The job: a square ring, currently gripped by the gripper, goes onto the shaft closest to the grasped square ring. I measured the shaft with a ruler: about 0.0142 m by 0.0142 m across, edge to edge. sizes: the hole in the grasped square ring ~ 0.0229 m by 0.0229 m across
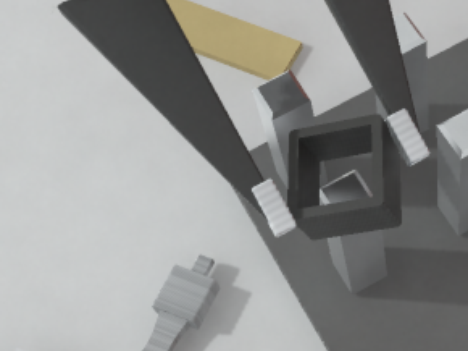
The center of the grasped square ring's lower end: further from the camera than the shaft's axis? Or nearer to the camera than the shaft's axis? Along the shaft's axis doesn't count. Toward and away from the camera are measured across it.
Nearer
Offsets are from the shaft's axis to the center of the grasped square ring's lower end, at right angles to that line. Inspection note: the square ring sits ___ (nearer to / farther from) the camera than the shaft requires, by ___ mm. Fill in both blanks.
Nearer to, 1.2 mm
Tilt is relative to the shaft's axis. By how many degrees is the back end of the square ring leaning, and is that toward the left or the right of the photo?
17°, toward the left.
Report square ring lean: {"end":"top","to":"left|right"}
{"end":"top","to":"left"}
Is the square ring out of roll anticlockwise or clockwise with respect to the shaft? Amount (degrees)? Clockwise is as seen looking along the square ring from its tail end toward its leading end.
30° clockwise
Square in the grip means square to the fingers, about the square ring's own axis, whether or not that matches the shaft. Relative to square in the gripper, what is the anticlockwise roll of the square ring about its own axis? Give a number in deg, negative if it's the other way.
-30
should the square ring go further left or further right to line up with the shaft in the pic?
further left
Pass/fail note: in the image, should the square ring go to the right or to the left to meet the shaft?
To the left
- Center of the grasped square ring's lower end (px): (354, 189)
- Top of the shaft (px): (346, 194)
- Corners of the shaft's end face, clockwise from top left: (321, 189), (353, 172), (372, 200), (339, 217)
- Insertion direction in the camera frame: [0.05, 0.45, 0.89]
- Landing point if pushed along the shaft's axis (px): (356, 196)
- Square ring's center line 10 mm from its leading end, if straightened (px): (352, 173)
